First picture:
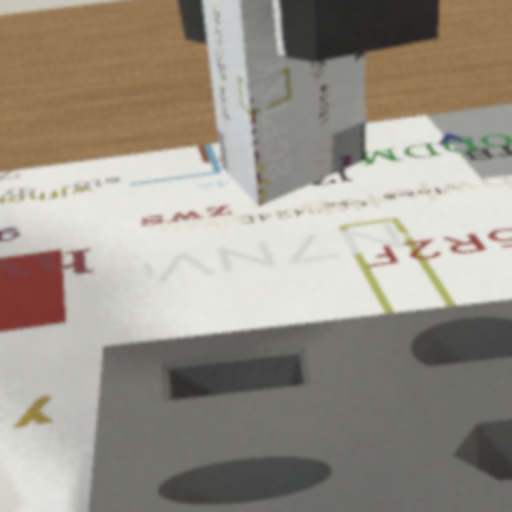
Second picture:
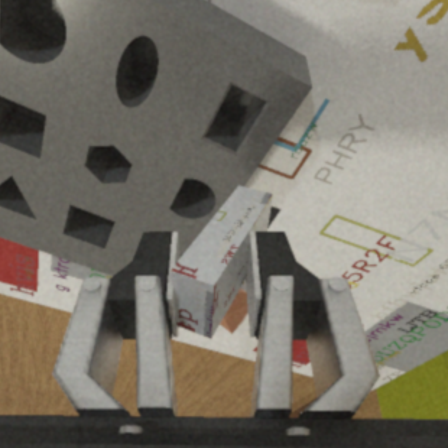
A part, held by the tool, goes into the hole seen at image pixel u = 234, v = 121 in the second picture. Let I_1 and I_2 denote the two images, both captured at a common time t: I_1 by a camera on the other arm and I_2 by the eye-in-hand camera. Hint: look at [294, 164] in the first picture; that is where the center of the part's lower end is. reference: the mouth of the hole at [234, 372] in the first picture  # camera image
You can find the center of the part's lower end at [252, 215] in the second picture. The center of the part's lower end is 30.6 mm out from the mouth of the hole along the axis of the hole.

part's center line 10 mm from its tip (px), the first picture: [290, 115]
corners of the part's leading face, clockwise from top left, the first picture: [222, 167], [327, 122], [366, 160], [258, 207]
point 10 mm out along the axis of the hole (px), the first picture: [227, 320]
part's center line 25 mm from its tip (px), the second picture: [227, 252]
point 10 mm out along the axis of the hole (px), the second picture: [233, 135]
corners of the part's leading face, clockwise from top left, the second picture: [238, 185], [272, 193], [265, 243], [234, 234]
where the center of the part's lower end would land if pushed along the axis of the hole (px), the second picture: [253, 168]
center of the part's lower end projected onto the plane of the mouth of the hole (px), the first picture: [309, 325]

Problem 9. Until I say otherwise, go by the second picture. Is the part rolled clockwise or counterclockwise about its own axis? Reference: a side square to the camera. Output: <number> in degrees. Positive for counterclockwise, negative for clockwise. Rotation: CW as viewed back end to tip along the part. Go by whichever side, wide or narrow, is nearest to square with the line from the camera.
22.3

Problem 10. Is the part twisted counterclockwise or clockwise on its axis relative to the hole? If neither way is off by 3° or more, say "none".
counterclockwise

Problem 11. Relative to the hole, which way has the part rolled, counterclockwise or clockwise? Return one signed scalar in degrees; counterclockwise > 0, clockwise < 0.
25.7

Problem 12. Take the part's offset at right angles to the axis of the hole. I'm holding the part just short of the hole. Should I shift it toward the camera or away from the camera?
I should shift it toward the camera.

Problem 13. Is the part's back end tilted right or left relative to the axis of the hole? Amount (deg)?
19.1° left

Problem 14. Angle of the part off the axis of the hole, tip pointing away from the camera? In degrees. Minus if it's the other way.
9.1

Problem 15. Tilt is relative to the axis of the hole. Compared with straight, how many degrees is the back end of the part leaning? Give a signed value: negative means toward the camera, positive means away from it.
-9.1°
